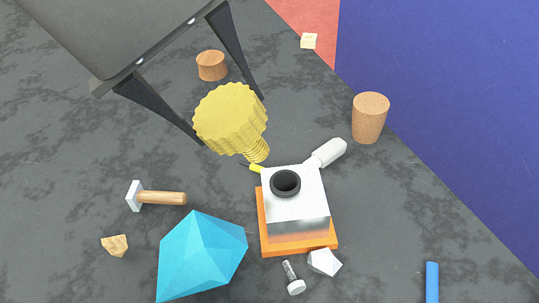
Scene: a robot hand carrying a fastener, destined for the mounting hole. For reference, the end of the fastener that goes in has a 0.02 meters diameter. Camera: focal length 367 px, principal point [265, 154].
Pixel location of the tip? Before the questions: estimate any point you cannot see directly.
[258, 152]
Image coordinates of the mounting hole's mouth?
[285, 181]
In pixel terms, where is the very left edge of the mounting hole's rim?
[272, 182]
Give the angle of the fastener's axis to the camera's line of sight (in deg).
40°
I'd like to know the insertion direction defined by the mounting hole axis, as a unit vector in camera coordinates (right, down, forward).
[0.07, 0.67, 0.74]
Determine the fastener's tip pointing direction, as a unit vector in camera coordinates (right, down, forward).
[0.40, 0.50, 0.77]
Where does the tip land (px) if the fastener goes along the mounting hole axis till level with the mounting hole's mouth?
[261, 176]
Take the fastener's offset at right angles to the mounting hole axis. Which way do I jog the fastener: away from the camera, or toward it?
toward
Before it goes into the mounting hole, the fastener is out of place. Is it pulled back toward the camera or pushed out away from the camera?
Pushed out
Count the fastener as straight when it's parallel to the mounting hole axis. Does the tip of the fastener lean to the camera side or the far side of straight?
It leans to the far side, by 8°.
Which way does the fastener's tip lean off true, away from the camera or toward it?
Away
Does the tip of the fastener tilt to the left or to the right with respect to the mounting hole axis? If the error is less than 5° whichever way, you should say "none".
right
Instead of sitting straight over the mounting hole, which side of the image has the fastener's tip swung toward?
Right
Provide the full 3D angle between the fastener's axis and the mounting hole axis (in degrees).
21°
